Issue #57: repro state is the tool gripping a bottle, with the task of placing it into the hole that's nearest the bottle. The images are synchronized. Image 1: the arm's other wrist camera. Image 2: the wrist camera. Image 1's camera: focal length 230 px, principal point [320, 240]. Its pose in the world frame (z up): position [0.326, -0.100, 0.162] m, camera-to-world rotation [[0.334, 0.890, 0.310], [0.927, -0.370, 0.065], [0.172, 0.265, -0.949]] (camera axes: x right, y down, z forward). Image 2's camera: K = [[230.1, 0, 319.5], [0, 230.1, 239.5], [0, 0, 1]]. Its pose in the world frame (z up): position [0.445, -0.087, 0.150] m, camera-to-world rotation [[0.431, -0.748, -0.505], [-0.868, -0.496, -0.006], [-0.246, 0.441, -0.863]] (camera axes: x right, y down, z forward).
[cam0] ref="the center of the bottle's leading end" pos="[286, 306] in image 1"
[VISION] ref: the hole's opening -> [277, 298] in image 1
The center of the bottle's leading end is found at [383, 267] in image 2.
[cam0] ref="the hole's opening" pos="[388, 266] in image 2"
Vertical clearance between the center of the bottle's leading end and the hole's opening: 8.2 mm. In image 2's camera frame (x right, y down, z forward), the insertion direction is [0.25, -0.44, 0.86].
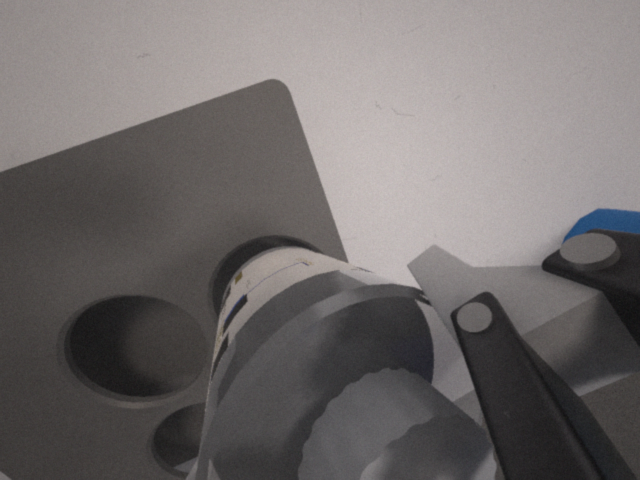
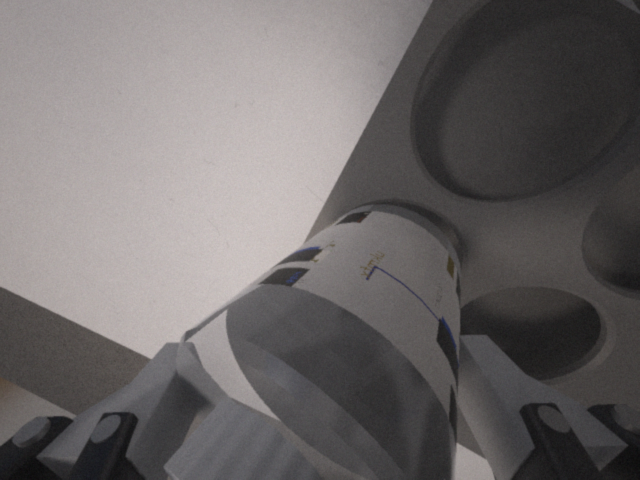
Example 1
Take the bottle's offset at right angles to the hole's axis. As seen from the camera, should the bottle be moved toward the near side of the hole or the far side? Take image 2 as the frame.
far

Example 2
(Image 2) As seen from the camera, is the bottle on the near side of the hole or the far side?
near

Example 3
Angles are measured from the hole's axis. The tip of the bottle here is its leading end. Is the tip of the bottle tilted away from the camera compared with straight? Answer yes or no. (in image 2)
yes

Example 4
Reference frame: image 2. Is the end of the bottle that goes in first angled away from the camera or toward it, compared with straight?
away

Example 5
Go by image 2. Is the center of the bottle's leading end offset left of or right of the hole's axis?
left

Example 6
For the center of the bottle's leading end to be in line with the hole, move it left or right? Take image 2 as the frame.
right
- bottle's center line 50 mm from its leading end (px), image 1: [318, 355]
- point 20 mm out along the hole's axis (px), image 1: [276, 318]
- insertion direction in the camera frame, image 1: [-0.17, -0.27, 0.95]
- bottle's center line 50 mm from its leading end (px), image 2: [340, 342]
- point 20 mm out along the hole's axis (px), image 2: [389, 290]
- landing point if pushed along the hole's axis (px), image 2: [383, 259]
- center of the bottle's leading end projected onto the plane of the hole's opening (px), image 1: [286, 298]
